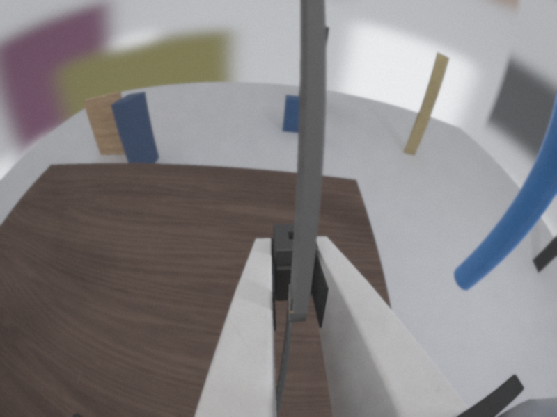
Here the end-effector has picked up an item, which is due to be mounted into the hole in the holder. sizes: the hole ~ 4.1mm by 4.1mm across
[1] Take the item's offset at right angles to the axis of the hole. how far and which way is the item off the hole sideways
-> 2.0 mm right
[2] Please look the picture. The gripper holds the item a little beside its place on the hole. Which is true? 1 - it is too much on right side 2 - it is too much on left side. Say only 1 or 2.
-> 1
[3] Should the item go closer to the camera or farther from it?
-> Farther
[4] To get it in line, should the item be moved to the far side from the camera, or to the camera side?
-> To the far side from the camera, 30.9 mm.
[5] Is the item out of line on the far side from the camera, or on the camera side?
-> On the camera side, 30.9 mm.
